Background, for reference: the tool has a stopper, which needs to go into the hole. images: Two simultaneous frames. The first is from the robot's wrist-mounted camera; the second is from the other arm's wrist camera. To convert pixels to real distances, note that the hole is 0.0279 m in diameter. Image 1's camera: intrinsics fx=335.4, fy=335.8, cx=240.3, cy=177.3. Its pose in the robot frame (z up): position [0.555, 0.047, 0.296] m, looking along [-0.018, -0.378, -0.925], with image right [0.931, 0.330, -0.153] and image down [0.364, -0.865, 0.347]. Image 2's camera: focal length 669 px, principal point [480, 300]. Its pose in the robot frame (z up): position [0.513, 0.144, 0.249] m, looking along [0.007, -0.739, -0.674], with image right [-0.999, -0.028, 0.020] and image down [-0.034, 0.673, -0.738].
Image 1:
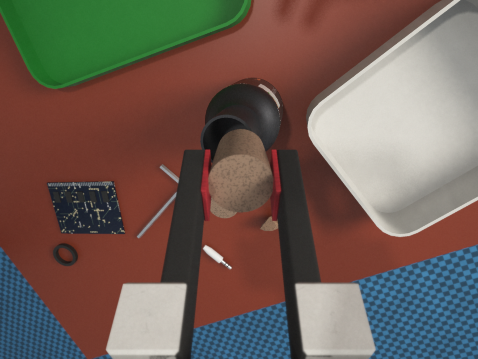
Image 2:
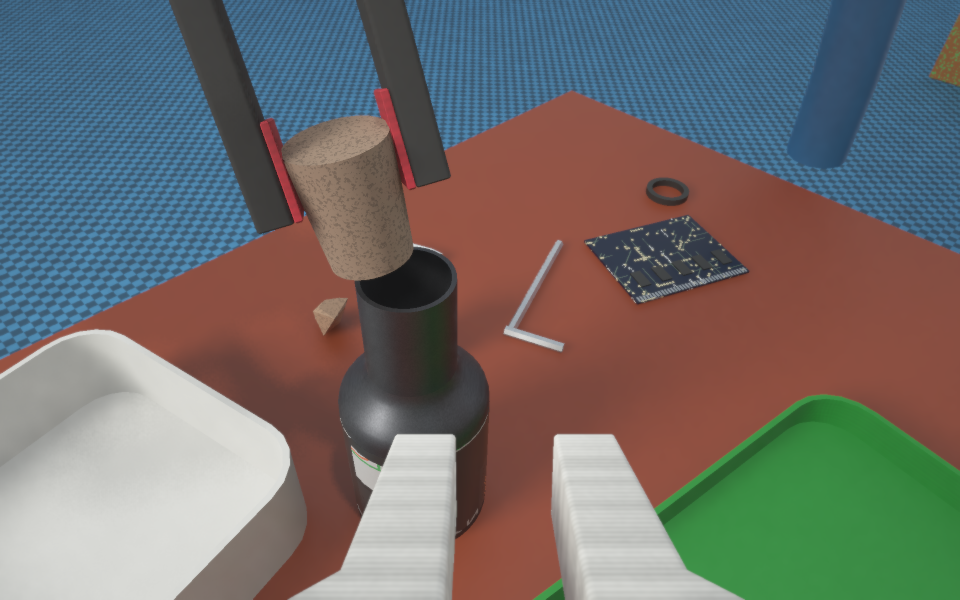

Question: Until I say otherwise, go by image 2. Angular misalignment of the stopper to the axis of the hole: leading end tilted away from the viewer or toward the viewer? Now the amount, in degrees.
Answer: Toward, 6.3 degrees
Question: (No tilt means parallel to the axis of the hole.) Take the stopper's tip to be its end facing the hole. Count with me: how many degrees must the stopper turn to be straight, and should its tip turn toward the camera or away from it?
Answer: 6.3 degrees, away from the camera.
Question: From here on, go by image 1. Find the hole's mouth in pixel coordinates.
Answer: [227, 142]
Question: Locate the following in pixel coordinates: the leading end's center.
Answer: [240, 151]
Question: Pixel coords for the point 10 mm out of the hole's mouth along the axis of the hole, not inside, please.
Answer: [223, 147]
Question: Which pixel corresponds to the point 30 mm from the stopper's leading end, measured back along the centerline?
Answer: [240, 177]
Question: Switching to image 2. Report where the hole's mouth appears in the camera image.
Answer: [406, 277]
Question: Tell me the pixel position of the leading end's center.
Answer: [372, 254]
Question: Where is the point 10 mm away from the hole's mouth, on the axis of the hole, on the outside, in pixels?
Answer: [404, 251]
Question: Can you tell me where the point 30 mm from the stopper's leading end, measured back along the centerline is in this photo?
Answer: [342, 162]
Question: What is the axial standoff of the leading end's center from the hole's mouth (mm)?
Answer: 9.3 mm
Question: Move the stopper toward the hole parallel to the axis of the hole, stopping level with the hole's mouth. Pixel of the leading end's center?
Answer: [375, 279]
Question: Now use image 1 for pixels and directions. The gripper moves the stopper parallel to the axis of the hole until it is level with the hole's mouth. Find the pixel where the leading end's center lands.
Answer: [243, 146]
